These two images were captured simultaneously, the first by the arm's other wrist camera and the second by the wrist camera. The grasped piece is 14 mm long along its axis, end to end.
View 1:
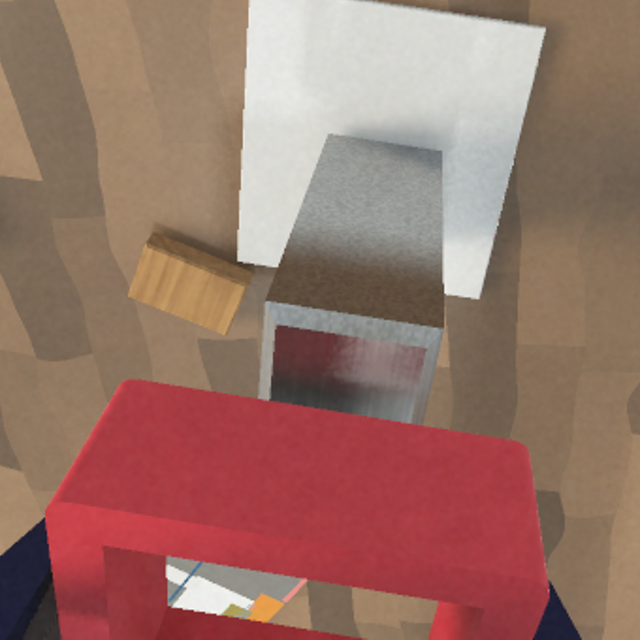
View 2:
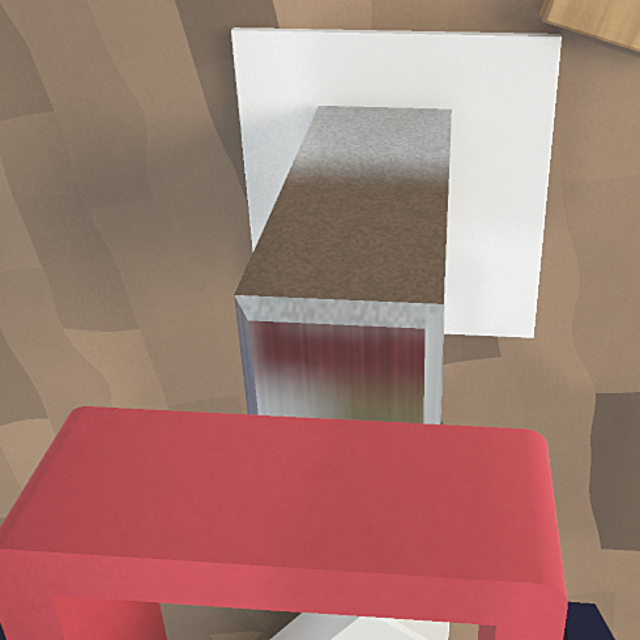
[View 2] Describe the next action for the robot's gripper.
It's lined up and straight, so guide it straight on.
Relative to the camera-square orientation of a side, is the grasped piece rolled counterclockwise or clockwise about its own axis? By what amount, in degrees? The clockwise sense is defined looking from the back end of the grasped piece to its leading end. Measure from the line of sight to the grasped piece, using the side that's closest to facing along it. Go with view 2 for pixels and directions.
Counterclockwise, 10°
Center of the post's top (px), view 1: [342, 393]
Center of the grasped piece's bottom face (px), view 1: [307, 543]
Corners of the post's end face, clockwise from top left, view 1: [275, 324], [426, 348], [403, 455], [266, 433]
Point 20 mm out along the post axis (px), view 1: [320, 519]
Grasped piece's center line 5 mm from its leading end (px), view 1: [298, 587]
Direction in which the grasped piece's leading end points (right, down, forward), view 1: [0.08, -0.45, 0.89]
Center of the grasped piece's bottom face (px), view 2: [314, 577]
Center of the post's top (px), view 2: [339, 393]
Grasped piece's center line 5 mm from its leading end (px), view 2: [304, 628]
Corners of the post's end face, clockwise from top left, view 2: [248, 320], [425, 328], [423, 460], [262, 450]
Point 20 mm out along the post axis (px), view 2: [310, 536]
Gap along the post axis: 23.7 mm
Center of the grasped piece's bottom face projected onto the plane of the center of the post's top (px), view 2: [347, 398]
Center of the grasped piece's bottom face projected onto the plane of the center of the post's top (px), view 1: [336, 387]
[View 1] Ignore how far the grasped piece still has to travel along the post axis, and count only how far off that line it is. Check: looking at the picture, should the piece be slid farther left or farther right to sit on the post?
Farther right
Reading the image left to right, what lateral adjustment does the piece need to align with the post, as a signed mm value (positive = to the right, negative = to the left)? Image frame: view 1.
+1.0 mm
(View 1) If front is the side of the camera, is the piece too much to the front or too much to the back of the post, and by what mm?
Too much to the front, 0.8 mm.
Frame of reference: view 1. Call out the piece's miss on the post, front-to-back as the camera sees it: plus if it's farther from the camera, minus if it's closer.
-0.8 mm
